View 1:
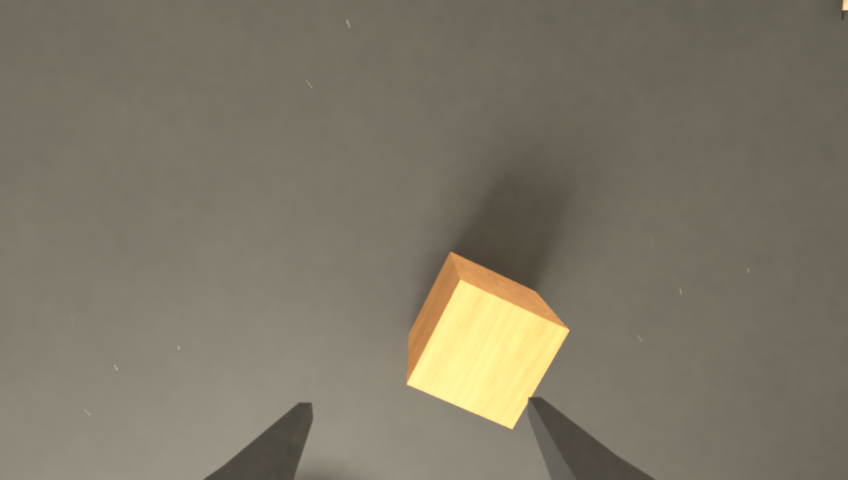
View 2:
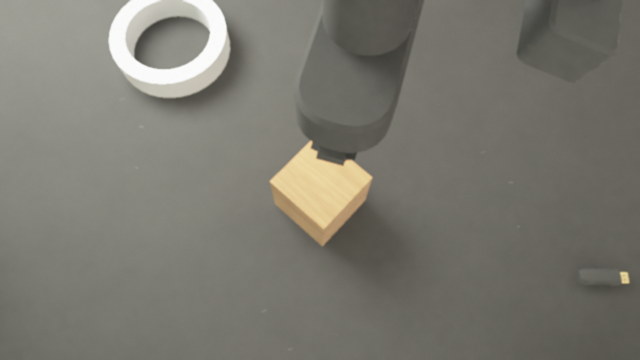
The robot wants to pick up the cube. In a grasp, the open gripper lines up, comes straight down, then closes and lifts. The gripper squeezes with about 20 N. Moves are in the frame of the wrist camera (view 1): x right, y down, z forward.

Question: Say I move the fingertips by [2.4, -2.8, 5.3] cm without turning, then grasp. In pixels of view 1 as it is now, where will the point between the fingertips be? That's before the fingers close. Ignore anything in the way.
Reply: [477, 293]

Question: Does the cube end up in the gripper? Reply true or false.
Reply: false

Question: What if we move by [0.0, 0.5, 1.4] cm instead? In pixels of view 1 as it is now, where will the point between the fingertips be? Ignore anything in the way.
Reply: [420, 405]

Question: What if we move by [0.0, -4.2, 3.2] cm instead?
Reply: [421, 265]

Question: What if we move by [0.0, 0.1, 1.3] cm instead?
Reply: [420, 394]

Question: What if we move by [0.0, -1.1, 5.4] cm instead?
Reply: [421, 334]

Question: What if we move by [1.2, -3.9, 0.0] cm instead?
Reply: [458, 278]

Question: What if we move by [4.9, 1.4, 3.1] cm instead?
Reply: [550, 411]

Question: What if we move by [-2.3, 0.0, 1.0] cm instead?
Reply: [351, 396]

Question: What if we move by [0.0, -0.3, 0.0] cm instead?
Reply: [420, 396]
